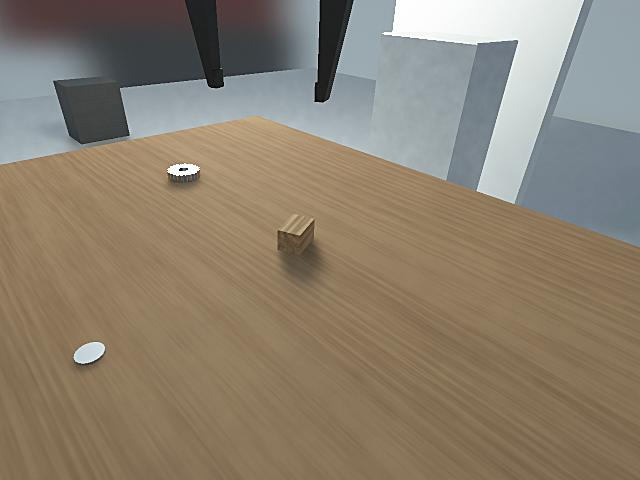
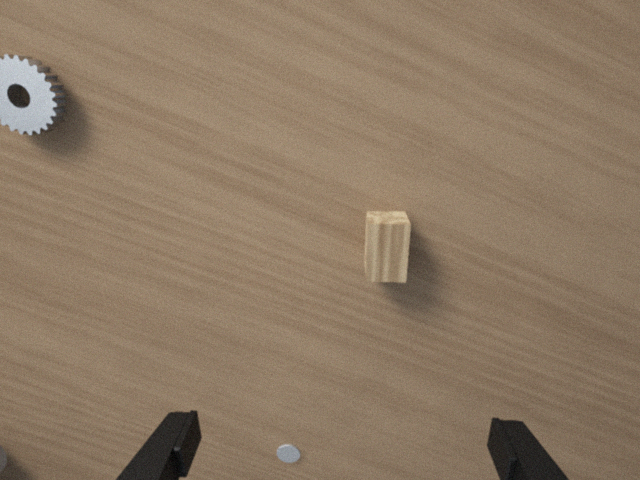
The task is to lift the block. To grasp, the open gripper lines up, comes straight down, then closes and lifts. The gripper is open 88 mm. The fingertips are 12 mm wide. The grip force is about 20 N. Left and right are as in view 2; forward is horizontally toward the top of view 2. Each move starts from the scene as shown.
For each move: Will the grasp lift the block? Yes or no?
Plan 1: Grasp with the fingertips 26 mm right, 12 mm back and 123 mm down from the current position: Yes
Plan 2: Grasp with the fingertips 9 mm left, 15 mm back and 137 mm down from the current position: No
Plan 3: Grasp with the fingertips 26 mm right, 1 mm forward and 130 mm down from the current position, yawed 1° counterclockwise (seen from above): Yes
